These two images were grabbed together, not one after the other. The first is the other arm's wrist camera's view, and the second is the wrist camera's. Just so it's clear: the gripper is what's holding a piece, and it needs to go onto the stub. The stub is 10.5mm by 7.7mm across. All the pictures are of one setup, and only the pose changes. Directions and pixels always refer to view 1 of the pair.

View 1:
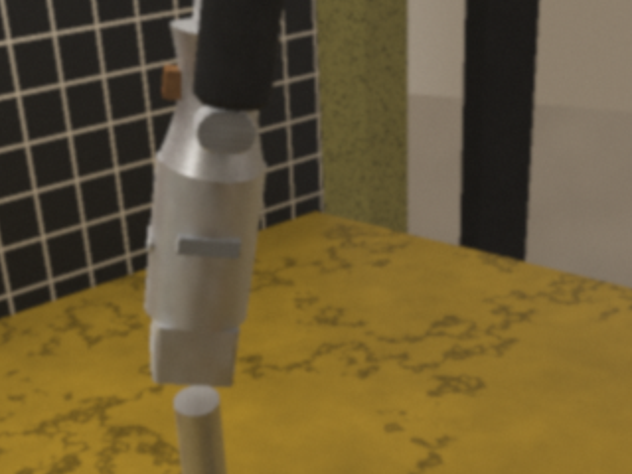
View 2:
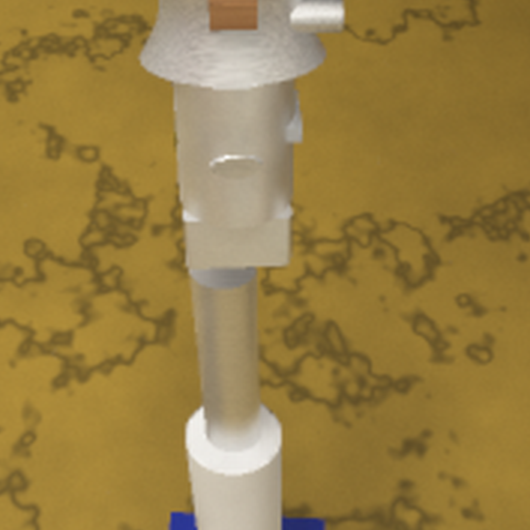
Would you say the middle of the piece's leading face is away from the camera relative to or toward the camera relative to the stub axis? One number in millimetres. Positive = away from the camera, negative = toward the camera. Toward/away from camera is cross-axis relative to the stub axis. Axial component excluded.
-2.5
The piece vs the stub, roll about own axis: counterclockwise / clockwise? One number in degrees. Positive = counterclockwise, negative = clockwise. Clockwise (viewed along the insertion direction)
6
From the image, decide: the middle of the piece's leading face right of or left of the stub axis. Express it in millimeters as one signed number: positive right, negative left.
-0.5
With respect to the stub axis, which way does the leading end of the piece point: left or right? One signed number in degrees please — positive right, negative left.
-11
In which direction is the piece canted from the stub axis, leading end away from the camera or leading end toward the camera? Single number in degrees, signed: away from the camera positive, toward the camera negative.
1
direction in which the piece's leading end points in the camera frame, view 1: [-0.08, 0.91, 0.41]

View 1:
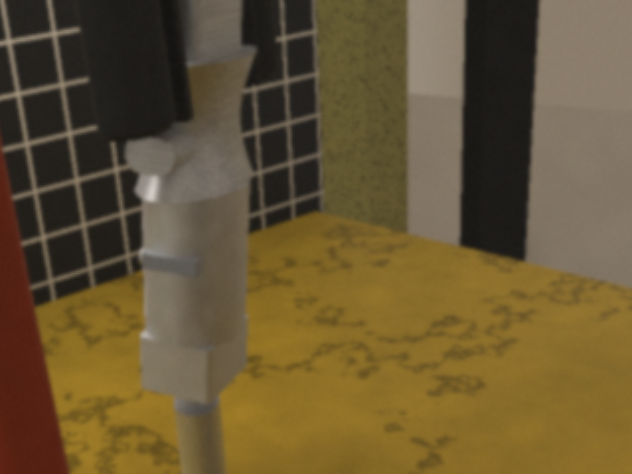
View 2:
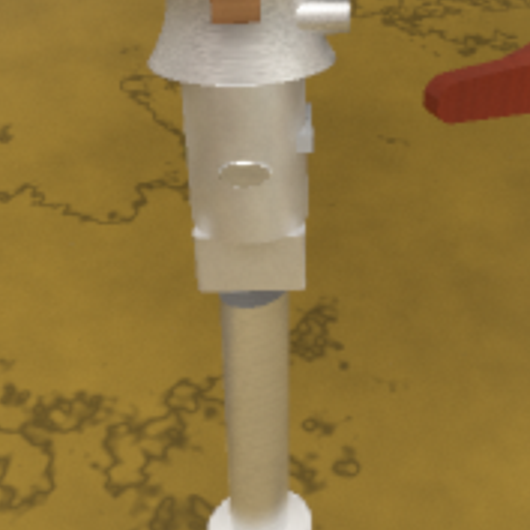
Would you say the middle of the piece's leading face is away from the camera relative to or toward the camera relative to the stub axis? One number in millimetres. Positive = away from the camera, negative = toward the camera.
0.0
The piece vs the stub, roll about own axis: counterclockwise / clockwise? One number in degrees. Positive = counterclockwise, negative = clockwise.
-24
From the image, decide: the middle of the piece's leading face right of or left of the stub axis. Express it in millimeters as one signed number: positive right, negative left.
0.2
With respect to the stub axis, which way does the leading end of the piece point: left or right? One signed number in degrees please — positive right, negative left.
-6
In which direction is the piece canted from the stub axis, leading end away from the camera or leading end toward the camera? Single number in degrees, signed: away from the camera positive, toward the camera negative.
1
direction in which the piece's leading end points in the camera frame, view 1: [0.02, 0.91, 0.42]

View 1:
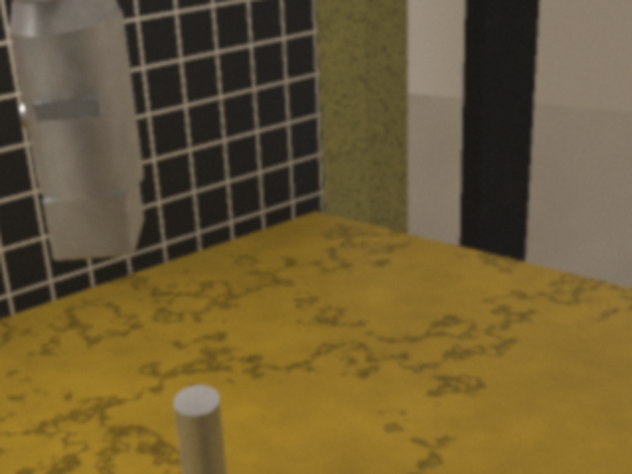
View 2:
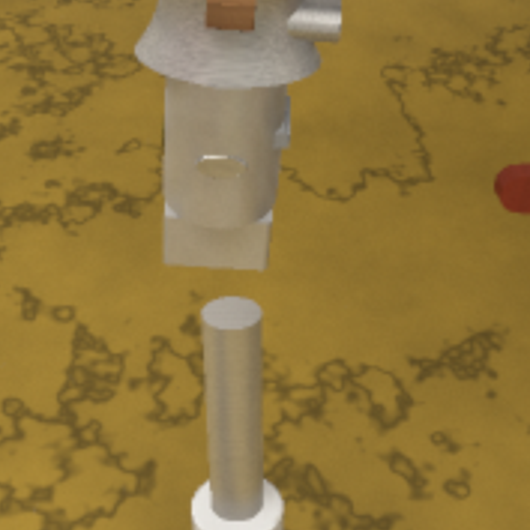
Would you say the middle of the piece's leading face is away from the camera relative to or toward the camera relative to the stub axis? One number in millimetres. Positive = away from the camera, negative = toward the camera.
3.0
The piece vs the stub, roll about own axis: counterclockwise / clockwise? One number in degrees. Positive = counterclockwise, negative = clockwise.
-1
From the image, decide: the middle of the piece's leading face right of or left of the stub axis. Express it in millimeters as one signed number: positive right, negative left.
-12.0
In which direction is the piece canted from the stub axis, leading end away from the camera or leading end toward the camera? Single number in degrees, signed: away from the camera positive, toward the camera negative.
4
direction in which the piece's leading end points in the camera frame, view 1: [0.12, 0.88, 0.46]
